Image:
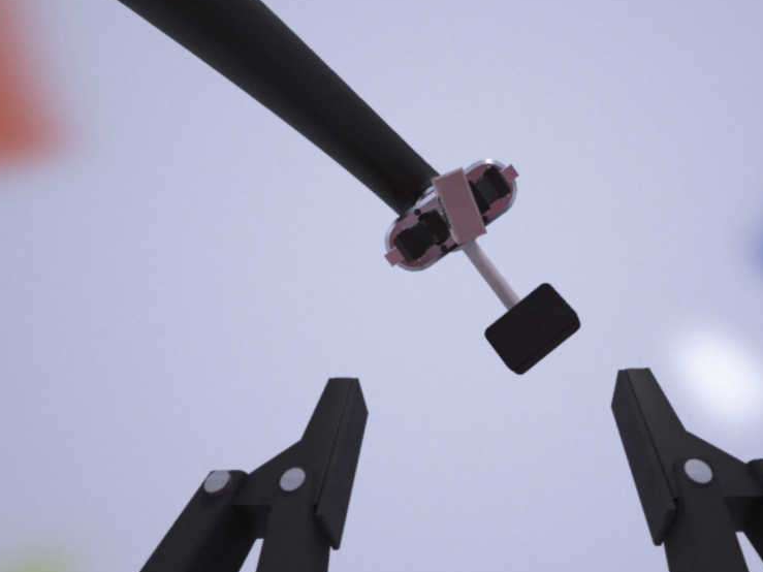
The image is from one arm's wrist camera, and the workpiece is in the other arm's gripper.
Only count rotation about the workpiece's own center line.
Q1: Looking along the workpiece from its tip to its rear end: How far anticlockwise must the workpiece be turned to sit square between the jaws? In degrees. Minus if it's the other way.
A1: 14
